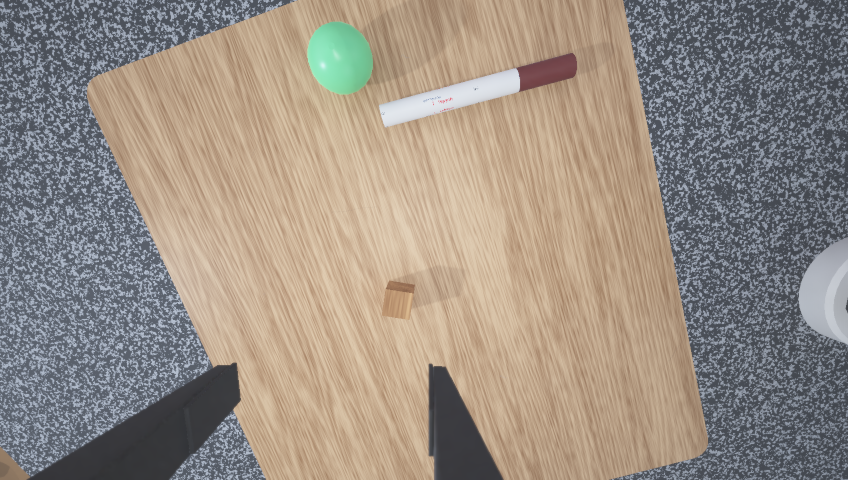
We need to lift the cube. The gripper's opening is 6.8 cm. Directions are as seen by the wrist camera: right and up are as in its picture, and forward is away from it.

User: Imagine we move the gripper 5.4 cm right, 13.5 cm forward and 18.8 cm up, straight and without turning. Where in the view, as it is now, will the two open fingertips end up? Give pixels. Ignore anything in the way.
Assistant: (408, 65) and (494, 64)

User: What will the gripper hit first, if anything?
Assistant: The marker
